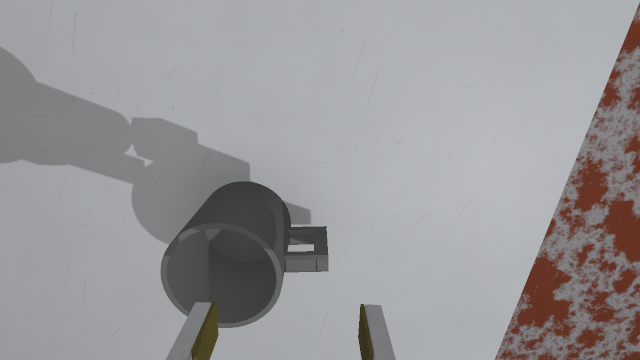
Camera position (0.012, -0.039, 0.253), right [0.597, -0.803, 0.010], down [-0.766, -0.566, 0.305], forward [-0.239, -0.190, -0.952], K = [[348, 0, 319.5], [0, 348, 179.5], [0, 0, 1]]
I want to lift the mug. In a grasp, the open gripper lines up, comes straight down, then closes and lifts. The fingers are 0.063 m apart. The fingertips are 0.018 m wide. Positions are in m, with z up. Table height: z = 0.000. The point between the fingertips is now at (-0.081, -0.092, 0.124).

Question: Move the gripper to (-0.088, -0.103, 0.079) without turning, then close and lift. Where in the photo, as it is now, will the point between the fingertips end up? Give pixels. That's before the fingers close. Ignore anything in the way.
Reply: (301, 281)

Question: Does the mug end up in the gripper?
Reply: No.
